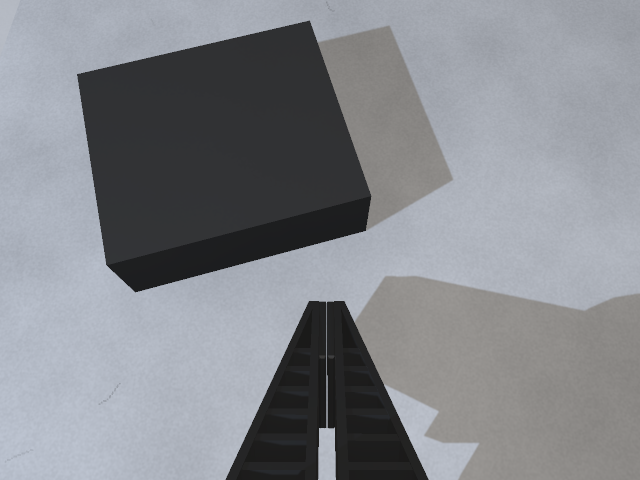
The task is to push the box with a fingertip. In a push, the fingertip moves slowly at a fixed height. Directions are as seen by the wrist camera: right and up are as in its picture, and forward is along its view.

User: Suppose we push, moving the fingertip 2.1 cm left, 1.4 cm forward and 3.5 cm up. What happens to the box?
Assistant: It slides along with almost no turn.
